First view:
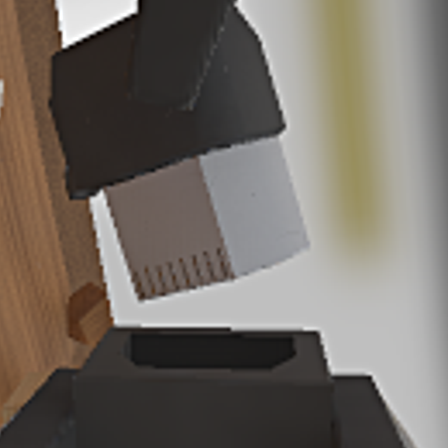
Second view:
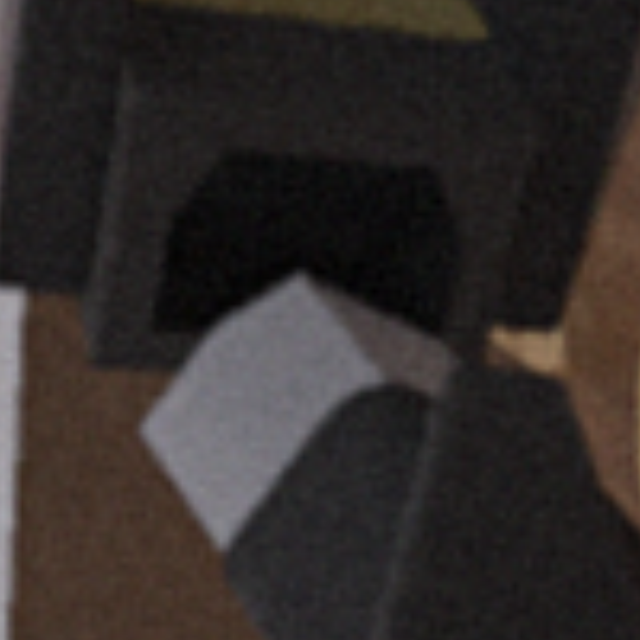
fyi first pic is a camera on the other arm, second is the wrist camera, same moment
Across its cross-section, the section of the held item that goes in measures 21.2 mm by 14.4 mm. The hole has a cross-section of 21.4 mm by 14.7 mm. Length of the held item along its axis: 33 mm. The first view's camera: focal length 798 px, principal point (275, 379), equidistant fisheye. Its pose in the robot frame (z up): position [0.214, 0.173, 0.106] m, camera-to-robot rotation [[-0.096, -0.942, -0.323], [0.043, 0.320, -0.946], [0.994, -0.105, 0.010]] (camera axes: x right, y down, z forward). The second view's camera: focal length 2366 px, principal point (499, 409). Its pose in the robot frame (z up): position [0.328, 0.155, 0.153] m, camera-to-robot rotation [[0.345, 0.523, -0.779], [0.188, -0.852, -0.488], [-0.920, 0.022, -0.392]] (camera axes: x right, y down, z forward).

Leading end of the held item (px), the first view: (215, 276)
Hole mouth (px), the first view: (208, 350)
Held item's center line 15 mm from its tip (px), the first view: (180, 164)
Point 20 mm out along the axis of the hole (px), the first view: (209, 185)
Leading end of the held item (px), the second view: (310, 390)
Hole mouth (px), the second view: (315, 252)
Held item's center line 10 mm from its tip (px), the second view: (377, 476)
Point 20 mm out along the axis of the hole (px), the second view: (367, 399)
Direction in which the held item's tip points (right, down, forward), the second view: [-0.49, -0.58, 0.65]
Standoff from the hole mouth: 7.8 mm
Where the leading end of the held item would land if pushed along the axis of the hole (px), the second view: (293, 334)
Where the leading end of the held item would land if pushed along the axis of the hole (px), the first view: (214, 335)
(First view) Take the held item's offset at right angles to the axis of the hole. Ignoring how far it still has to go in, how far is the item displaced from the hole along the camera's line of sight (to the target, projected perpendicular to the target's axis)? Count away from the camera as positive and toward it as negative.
+6.7 mm
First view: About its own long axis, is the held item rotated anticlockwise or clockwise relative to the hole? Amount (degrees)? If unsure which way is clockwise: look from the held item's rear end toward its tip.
28° clockwise
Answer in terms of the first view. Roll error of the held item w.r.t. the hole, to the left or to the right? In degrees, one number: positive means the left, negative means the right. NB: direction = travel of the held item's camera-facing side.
28
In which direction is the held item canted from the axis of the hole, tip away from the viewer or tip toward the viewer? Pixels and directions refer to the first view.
Toward
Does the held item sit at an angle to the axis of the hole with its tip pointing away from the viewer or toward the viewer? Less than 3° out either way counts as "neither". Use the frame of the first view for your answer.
Toward
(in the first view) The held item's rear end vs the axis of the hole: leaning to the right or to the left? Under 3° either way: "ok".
Left
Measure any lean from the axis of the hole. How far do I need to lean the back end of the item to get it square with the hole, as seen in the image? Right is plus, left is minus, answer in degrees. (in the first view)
18°
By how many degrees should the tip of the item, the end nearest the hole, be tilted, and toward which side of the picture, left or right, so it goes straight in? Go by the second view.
14° to the right
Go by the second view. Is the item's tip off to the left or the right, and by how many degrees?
The left, 14°
